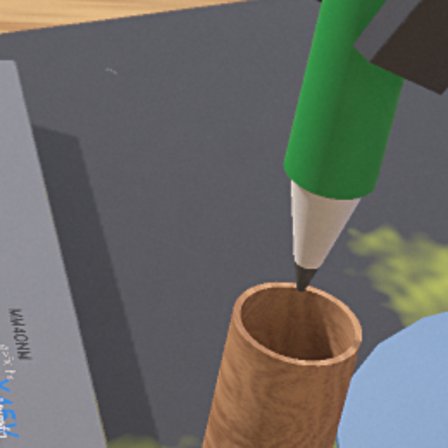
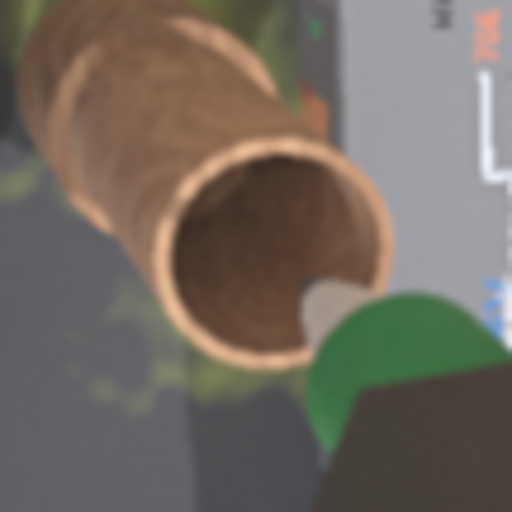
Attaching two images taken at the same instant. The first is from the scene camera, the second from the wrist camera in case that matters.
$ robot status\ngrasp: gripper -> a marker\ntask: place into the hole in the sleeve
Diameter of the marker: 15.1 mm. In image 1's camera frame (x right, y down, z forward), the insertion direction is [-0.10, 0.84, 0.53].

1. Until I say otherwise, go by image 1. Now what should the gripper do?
It's lined up and straight, so guide it straight in.
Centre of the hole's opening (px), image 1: (297, 322)
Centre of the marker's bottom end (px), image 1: (300, 289)
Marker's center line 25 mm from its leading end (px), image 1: (331, 168)
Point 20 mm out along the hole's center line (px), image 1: (320, 228)
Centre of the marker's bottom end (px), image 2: (307, 283)
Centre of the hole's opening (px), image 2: (276, 255)
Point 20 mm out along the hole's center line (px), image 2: (347, 331)
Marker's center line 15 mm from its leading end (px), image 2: (363, 342)
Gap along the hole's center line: 7.0 mm
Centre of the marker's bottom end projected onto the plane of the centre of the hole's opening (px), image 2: (284, 258)
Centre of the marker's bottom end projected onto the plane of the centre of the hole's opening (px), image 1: (292, 321)
